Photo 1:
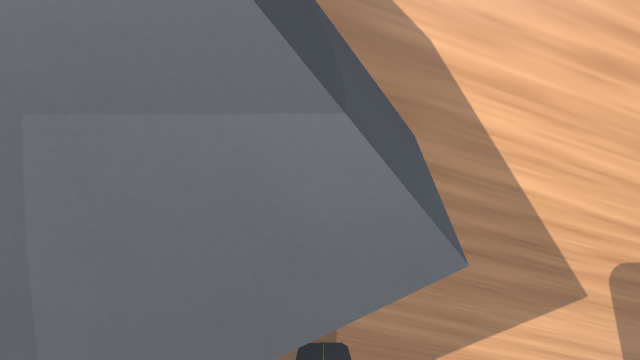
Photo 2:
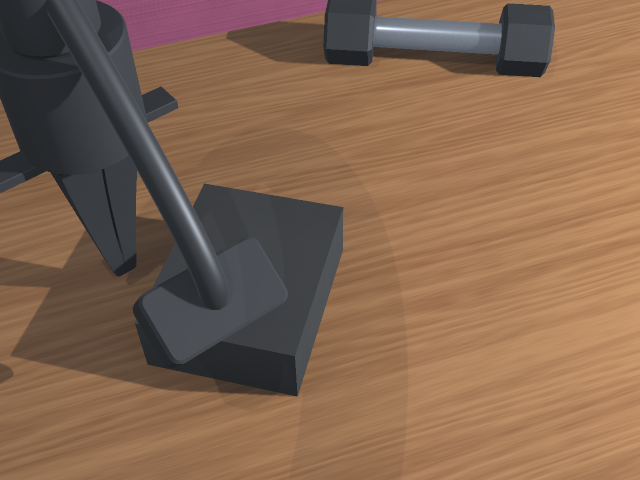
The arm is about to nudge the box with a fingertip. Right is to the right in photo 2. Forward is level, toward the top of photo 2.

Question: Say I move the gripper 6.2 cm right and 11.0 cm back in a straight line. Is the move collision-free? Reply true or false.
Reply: false
